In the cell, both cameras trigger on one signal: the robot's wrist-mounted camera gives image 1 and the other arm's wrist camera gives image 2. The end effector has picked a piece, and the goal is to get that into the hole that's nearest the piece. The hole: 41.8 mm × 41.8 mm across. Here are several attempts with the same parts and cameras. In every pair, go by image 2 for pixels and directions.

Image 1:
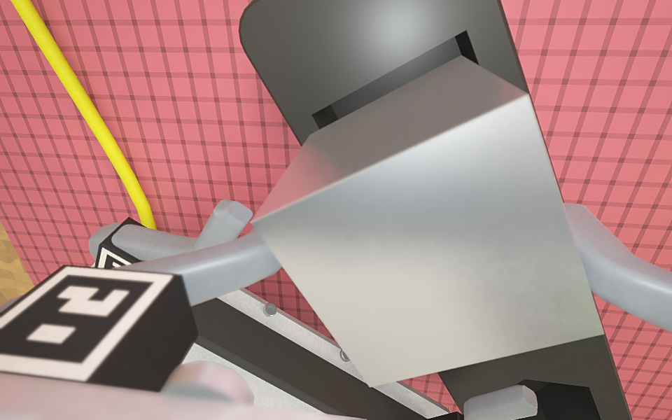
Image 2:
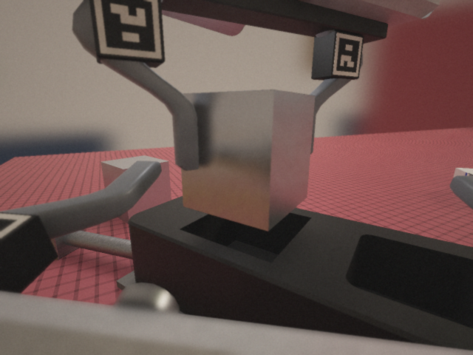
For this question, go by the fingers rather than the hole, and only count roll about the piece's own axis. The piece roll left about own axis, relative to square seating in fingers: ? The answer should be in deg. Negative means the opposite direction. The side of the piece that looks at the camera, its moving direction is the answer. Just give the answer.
-28.4
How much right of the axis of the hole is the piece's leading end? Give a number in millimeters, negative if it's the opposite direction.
-0.5
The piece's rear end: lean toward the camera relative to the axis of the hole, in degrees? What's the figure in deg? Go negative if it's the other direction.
-0.1
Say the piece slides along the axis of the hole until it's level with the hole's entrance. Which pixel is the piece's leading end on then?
[247, 225]
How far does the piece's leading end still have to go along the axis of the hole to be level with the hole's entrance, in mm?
10.4 mm

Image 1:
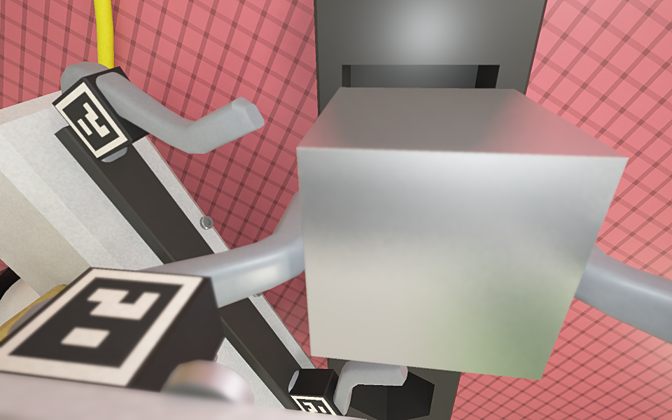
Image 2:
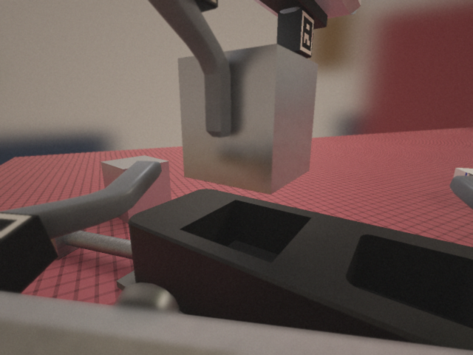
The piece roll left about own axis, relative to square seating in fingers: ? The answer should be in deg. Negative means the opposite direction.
0.0
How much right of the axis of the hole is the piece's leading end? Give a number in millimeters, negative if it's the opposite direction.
0.0
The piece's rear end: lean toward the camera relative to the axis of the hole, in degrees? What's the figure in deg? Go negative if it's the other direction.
0.0
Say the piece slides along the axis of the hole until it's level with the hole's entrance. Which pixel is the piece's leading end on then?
[248, 223]
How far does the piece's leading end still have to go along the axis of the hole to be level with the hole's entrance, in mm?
22.1 mm

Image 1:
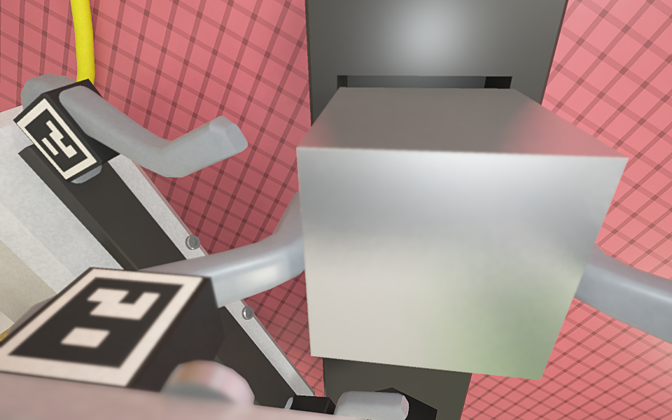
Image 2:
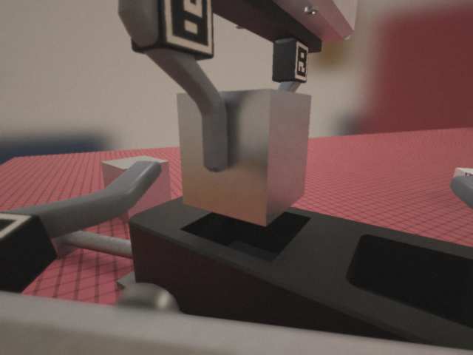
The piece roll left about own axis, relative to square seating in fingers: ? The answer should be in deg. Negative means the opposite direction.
0.0
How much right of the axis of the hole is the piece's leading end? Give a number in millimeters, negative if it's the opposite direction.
-1.1
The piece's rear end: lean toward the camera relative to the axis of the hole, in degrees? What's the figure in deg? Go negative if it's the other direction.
-0.3
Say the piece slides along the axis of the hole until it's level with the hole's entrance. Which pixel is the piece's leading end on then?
[246, 222]
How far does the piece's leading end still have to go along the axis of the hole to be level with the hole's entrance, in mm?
10.7 mm

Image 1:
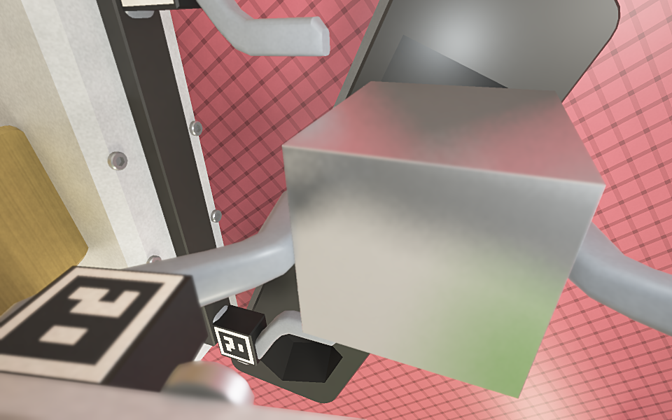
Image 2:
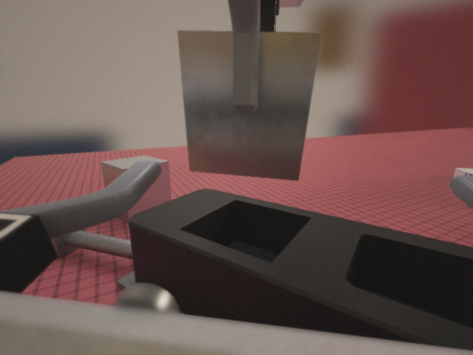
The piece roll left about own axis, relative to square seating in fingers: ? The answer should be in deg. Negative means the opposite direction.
-0.3
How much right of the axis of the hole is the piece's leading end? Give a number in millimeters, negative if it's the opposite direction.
-0.5
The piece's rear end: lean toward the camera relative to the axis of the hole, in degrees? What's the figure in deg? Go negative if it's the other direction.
13.8
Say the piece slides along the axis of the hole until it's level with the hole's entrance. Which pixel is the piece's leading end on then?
[247, 222]
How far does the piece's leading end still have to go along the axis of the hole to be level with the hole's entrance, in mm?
30.2 mm

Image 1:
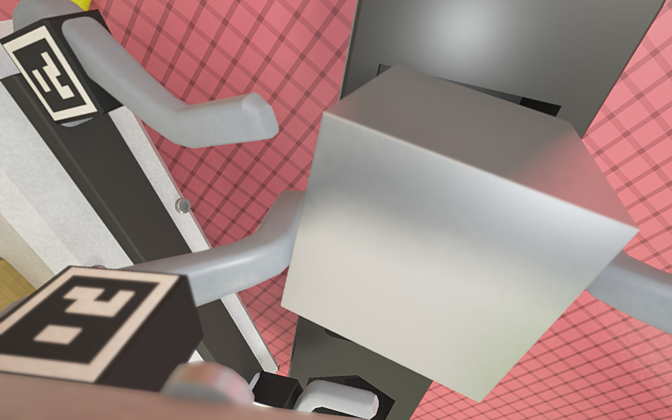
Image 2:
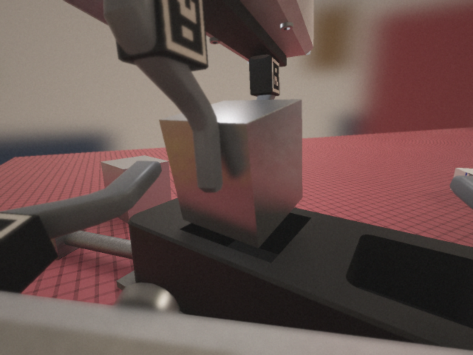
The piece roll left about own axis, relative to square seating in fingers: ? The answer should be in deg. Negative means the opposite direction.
15.2
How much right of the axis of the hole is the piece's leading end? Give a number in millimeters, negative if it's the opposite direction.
-2.1
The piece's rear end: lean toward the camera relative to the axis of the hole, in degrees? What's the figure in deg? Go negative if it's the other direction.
9.5
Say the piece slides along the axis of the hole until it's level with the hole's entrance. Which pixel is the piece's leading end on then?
[244, 221]
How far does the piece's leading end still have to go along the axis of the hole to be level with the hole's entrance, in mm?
6.1 mm
